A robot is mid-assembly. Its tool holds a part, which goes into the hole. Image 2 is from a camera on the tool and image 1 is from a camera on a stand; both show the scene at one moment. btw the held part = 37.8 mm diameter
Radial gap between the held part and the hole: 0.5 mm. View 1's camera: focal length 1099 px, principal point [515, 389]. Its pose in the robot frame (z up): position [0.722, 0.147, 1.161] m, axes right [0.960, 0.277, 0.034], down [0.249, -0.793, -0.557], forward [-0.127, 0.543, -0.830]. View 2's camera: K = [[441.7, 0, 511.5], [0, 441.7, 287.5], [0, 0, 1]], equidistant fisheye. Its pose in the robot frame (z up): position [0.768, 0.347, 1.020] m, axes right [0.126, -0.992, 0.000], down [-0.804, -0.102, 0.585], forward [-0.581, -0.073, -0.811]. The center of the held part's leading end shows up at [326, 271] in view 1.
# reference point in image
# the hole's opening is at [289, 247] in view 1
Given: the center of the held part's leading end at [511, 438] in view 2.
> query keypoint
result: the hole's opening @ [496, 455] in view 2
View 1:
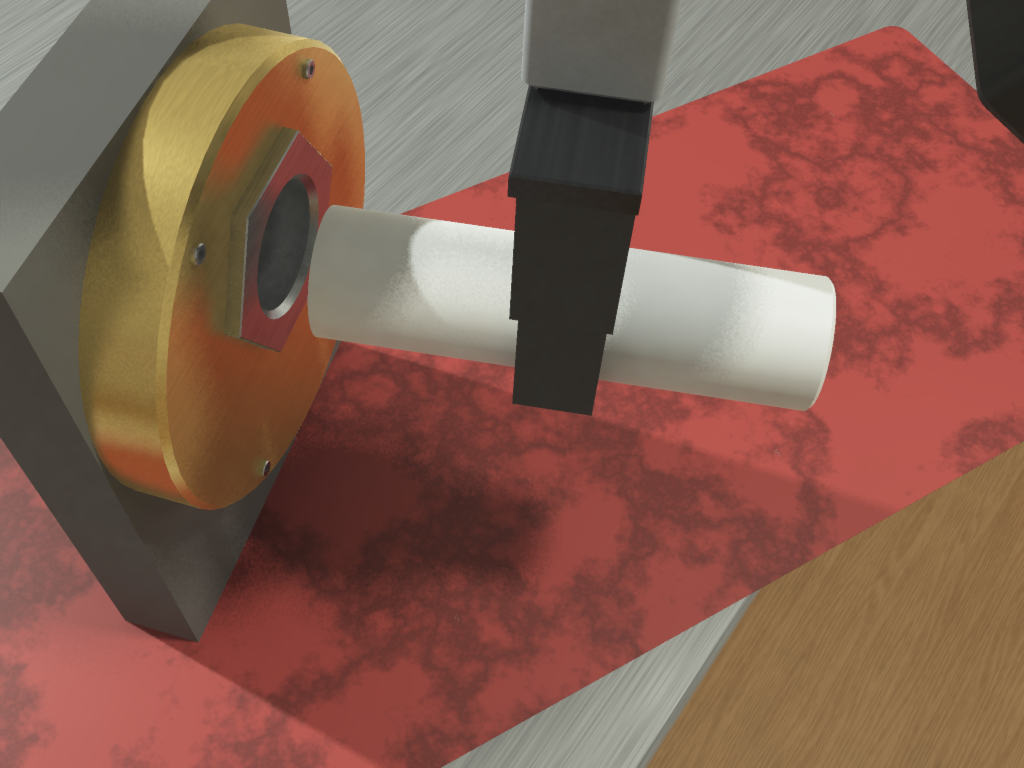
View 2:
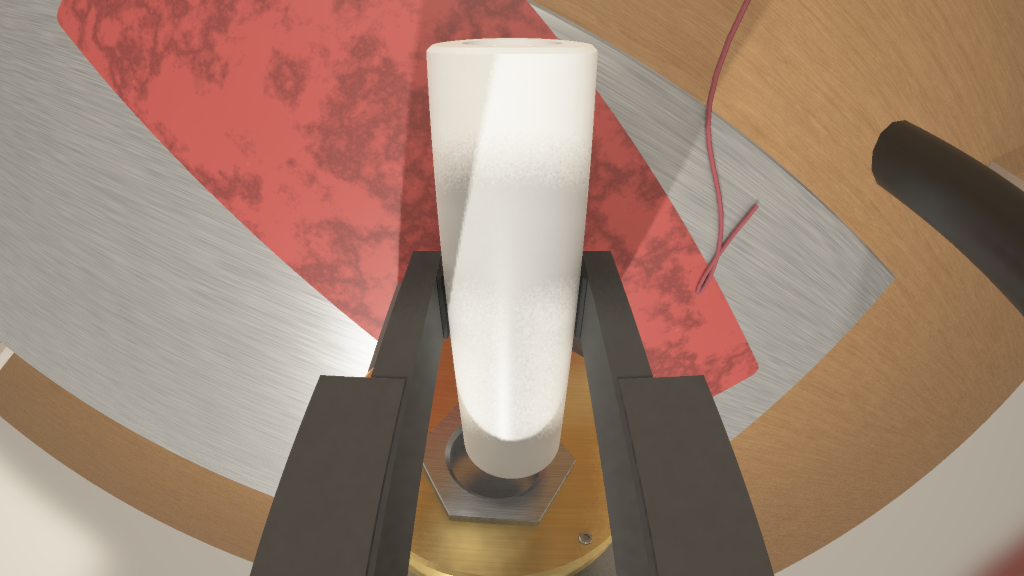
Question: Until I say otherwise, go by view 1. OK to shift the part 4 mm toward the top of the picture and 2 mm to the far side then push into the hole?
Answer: Not yet. Swing the part's tail end 6° toward the bottom of the picture and 5° to the near side, pivoting on its tip. Then make that move, and push it straight in.
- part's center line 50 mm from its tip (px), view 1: [500, 297]
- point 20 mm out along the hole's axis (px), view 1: [354, 263]
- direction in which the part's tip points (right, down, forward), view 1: [-0.99, -0.15, 0.05]
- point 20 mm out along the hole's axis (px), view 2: [501, 428]
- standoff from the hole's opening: 13 mm
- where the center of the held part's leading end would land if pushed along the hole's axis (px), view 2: [508, 455]
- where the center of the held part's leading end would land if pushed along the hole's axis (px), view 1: [283, 260]
